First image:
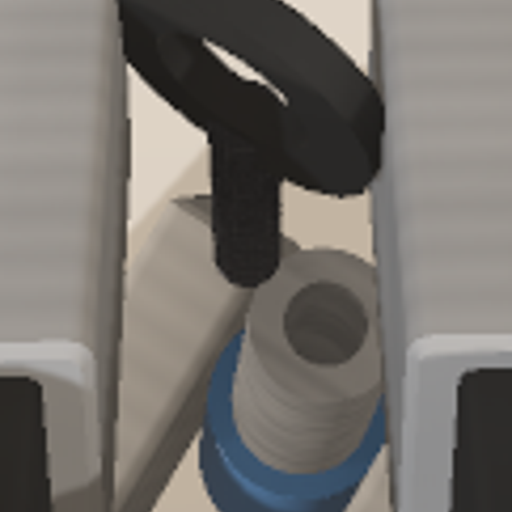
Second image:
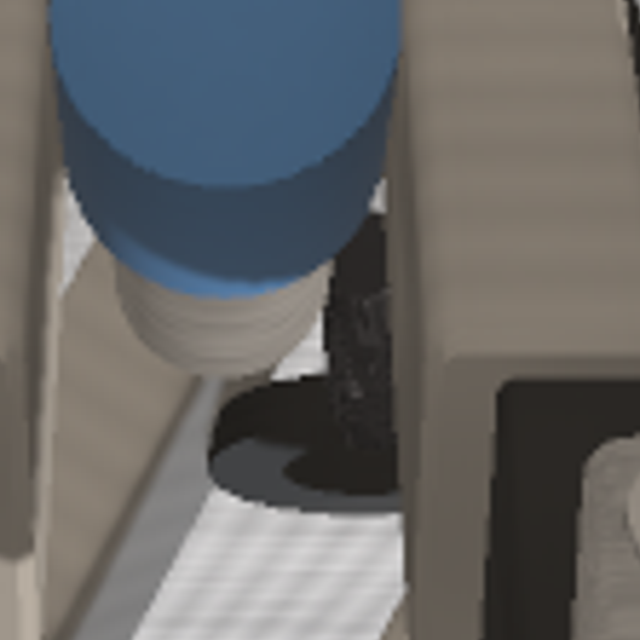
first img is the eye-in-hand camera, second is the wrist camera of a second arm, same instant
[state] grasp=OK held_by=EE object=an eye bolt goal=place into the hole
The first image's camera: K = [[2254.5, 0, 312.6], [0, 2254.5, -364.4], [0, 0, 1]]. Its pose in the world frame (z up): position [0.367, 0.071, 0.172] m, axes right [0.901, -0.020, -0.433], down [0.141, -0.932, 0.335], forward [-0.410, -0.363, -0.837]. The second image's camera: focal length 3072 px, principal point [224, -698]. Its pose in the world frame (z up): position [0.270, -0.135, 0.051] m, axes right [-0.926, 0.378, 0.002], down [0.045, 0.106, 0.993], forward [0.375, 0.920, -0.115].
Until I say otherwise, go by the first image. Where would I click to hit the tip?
[247, 255]

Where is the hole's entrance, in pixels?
[325, 323]

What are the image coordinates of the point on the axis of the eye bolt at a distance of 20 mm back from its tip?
[246, 126]

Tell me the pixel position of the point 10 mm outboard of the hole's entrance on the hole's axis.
[343, 266]

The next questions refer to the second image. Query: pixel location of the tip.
[364, 252]

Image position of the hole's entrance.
[222, 267]

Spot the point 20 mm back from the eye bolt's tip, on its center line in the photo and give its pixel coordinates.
[370, 400]

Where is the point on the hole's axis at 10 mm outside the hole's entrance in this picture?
[221, 335]

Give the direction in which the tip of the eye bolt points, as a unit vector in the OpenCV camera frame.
[-0.05, -0.59, -0.80]

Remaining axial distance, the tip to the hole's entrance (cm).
0.03 cm

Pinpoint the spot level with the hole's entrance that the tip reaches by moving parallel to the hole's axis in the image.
[364, 250]

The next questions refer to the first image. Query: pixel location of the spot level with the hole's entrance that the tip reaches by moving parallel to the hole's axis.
[247, 257]

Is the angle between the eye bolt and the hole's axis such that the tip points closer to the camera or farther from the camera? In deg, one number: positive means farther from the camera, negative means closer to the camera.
1

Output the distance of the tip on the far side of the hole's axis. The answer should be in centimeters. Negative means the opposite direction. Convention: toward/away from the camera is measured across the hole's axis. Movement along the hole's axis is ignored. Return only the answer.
0.26

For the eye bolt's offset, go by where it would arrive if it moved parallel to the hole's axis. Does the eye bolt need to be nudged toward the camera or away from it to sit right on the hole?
Toward it

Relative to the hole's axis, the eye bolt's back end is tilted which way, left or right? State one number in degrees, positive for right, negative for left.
-4

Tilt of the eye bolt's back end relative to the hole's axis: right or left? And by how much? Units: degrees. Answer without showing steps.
4° left
